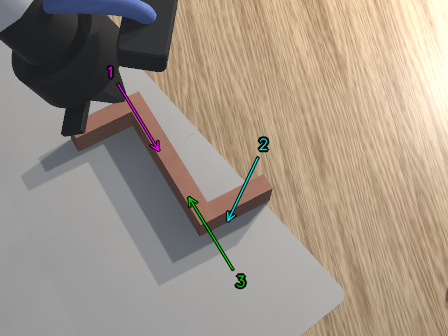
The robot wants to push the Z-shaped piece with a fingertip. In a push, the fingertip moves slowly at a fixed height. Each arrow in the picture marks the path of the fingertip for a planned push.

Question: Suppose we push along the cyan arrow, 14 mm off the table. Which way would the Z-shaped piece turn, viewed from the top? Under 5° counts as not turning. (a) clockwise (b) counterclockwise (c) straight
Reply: a
